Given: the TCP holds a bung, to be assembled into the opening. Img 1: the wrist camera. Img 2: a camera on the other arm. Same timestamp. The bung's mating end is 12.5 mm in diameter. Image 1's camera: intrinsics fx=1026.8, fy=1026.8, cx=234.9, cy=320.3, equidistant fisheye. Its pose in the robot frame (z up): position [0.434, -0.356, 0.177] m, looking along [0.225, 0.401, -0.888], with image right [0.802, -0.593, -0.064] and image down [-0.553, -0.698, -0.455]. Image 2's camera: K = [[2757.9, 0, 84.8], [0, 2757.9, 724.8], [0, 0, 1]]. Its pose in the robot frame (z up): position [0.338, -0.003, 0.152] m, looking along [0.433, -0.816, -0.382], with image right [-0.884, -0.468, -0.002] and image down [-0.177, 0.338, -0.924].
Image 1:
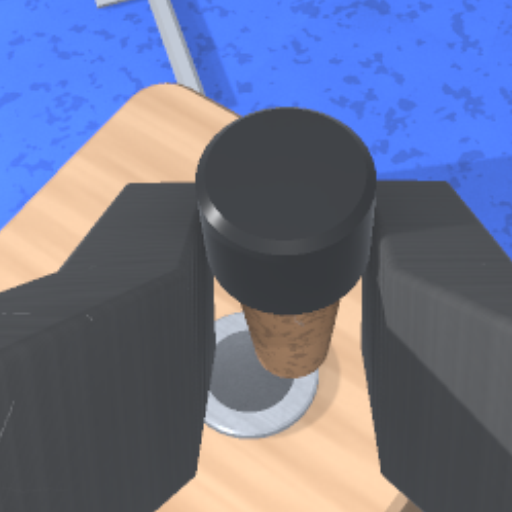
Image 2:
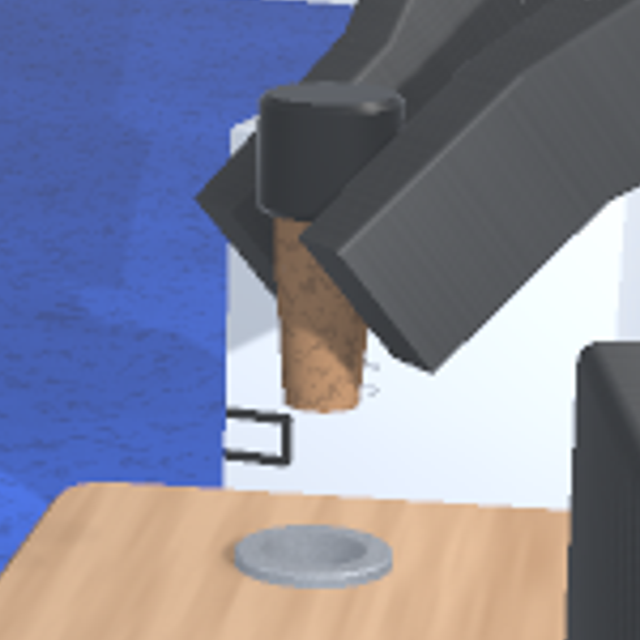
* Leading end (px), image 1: (292, 344)
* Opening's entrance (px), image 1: (250, 370)
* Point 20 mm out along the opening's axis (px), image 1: (241, 305)
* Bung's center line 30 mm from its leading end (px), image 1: (287, 216)
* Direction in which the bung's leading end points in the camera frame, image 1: [0.06, 0.45, 0.89]
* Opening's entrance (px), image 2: (313, 548)
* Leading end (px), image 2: (321, 402)
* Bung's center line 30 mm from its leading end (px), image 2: (329, 160)
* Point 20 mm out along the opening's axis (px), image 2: (318, 392)
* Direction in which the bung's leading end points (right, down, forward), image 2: [0.00, 0.92, 0.38]
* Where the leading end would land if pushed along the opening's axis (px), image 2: (317, 530)
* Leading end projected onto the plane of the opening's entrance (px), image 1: (293, 395)

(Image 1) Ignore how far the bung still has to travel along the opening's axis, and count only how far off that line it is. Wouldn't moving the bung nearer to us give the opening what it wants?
No

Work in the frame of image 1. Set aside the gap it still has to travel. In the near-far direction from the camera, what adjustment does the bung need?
Move it farther from the camera.

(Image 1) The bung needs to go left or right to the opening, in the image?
Left

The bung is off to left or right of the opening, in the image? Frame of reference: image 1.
Right
